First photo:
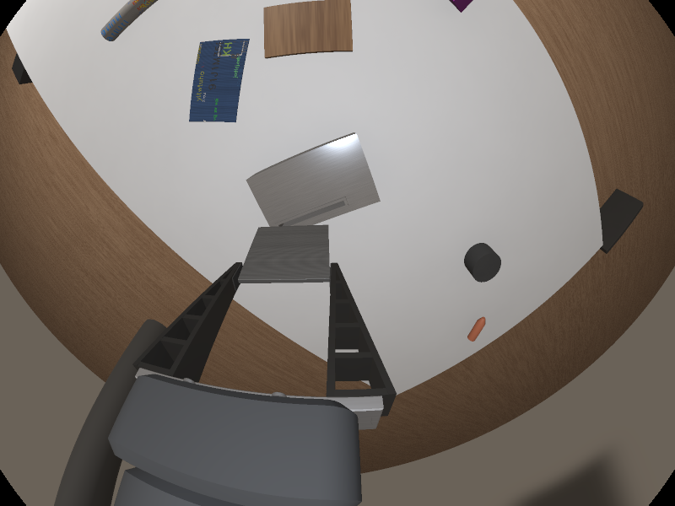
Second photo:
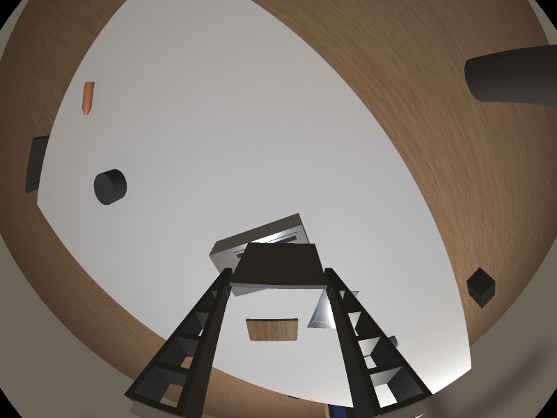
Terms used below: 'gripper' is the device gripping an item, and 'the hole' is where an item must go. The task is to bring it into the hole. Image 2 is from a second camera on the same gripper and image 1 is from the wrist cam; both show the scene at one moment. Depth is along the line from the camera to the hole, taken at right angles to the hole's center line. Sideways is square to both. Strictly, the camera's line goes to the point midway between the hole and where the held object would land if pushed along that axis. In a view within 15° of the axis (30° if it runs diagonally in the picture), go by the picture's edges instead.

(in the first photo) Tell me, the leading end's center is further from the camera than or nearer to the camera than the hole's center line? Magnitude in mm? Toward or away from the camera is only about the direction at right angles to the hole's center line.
further, 12.8 mm
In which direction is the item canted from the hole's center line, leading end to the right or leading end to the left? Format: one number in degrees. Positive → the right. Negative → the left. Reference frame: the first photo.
-5
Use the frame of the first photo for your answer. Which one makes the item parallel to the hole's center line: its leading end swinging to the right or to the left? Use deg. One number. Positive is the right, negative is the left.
5
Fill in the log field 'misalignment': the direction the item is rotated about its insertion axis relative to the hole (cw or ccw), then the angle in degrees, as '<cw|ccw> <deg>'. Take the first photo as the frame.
cw 21
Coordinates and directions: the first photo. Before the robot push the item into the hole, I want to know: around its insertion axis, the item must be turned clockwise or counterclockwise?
Counterclockwise
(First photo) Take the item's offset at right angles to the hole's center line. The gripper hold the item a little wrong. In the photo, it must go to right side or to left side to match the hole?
Right side
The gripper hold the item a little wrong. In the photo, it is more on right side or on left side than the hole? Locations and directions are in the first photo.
Left side
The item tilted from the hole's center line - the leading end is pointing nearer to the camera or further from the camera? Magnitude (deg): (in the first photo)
nearer, 6°
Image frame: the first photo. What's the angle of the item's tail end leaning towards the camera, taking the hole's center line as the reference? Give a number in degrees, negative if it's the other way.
-6
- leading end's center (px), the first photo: [292, 227]
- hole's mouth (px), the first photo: [310, 215]
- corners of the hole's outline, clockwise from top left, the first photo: [278, 225], [343, 200], [345, 205], [280, 229]
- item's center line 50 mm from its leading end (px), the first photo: [285, 263]
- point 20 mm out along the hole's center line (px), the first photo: [308, 224]
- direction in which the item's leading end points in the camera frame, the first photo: [-0.05, -0.59, 0.80]
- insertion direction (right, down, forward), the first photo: [0.00, -0.49, 0.87]
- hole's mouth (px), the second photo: [265, 247]
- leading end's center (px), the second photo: [281, 244]
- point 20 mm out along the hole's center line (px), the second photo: [264, 258]
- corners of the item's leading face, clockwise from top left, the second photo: [248, 242], [314, 243], [314, 246], [248, 245]
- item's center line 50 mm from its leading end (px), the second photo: [279, 272]
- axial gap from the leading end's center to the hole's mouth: 8.1 mm
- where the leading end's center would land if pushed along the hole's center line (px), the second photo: [281, 240]
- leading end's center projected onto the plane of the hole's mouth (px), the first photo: [294, 223]
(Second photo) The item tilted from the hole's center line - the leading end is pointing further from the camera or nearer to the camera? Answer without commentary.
further
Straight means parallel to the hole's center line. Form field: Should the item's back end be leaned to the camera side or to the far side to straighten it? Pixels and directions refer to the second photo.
The back end should be leaned 7° to the far side.
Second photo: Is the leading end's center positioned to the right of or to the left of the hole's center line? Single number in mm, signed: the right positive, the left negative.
14.8
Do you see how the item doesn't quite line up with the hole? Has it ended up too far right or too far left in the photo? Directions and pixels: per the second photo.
It's ended up too far right.
